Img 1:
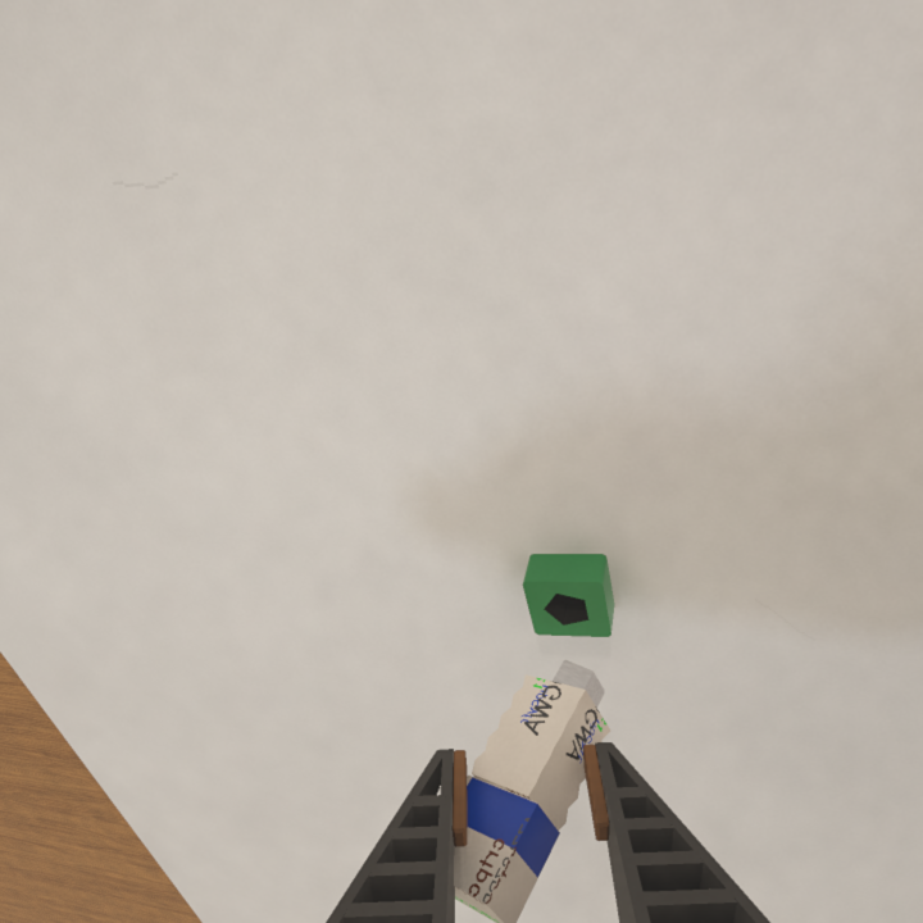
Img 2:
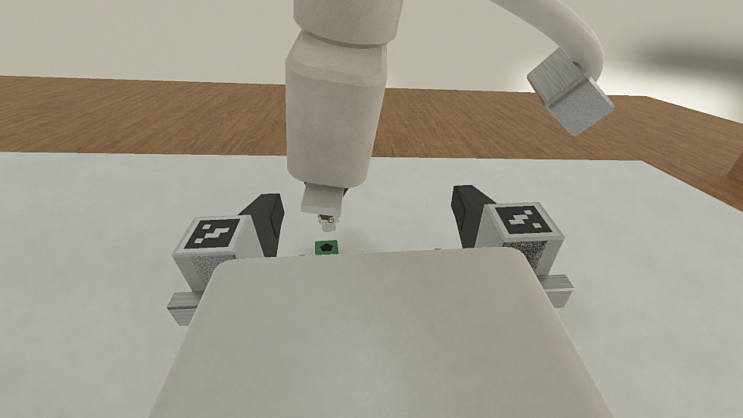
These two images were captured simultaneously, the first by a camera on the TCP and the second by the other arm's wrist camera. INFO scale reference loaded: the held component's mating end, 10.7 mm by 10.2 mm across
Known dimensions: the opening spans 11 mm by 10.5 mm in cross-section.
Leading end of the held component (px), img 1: [581, 676]
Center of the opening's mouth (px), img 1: [567, 609]
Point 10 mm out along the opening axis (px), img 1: [561, 642]
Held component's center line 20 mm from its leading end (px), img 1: [536, 759]
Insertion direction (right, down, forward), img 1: [0.23, -0.58, 0.78]
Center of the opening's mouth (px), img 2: [326, 247]
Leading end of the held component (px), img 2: [329, 230]
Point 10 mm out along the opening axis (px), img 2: [326, 237]
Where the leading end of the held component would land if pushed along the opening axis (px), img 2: [330, 252]
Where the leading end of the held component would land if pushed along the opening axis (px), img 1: [592, 601]
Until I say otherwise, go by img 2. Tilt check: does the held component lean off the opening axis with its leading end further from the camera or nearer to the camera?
Nearer
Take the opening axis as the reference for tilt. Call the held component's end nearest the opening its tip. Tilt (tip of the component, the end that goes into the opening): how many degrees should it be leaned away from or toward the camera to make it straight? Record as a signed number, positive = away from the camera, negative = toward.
20°
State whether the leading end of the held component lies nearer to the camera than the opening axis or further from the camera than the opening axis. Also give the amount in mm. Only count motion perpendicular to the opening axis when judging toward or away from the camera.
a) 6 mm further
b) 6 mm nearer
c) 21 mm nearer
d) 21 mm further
b
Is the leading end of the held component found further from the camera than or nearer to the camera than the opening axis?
Nearer
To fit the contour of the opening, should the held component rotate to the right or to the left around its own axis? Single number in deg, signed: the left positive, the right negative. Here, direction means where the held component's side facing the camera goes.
14
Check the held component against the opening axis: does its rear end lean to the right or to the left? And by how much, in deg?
7° left
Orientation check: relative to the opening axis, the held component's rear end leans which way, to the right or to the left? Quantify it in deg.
7° left
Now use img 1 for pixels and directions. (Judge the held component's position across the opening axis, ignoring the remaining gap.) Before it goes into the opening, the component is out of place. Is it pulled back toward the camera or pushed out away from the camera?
Pulled back
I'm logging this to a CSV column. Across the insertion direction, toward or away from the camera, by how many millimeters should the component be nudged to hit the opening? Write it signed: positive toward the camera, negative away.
-4
